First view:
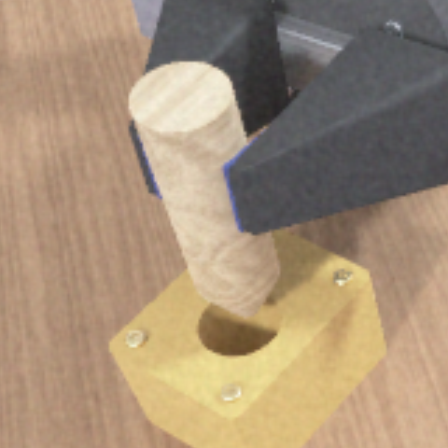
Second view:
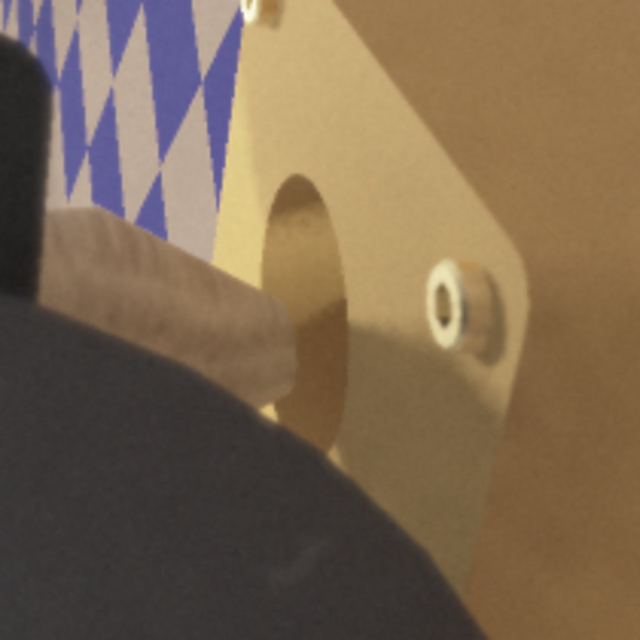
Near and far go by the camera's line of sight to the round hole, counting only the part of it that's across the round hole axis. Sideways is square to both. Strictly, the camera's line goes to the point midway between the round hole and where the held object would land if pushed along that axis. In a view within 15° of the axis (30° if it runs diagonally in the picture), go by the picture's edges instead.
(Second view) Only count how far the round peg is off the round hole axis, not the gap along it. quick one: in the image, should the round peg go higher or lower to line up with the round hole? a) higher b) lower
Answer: a
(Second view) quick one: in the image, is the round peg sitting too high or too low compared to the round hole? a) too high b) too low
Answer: b
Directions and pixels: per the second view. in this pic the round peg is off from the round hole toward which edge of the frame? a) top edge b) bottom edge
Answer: b
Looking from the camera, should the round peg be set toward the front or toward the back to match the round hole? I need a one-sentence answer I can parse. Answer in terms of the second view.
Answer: It should be set toward the back.
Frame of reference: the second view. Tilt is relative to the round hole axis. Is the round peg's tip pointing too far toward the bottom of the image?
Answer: No
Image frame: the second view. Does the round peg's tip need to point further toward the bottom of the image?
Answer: Yes
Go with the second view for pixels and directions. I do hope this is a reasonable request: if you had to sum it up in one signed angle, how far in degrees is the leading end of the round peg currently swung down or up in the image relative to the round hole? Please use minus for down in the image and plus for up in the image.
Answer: +2.5°
